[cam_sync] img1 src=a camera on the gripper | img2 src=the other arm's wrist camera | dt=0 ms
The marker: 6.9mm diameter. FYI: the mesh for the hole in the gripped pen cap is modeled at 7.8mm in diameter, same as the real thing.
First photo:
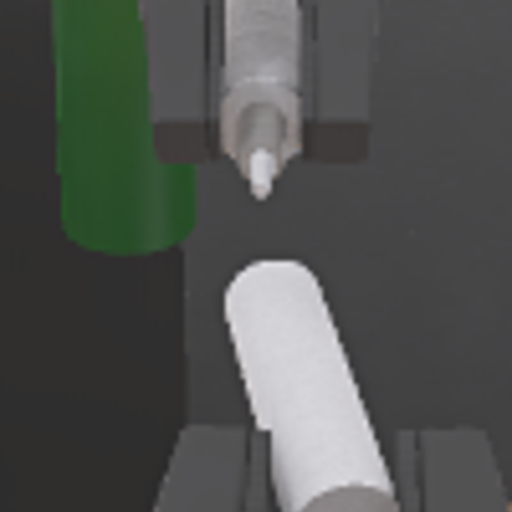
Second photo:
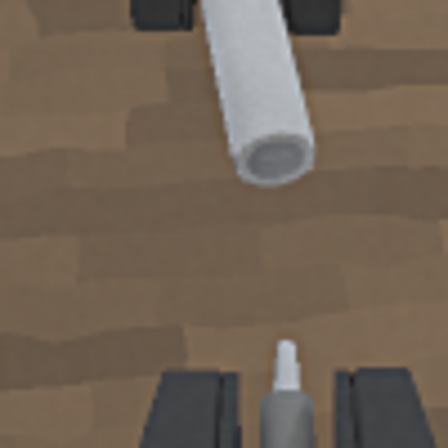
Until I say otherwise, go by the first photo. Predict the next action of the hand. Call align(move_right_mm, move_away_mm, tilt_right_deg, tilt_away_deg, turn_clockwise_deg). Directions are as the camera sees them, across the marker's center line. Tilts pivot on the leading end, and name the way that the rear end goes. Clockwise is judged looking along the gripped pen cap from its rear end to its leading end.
align(-1.3, 1.2, -10, -2, 0)
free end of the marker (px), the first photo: x=261, y=191
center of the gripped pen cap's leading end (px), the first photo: x=272, y=298
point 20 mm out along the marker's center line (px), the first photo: x=261, y=270
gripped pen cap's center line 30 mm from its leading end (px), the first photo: x=323, y=458
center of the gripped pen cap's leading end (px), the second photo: x=275, y=160
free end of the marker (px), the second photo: x=286, y=345
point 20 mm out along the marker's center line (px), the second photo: x=285, y=216
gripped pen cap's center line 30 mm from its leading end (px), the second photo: x=241, y=8
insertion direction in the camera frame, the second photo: [0.02, 0.70, -0.71]
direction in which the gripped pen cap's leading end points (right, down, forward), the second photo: [0.19, 0.67, -0.72]
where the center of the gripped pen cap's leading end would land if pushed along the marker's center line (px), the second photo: x=275, y=340
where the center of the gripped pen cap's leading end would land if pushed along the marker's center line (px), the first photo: x=271, y=183
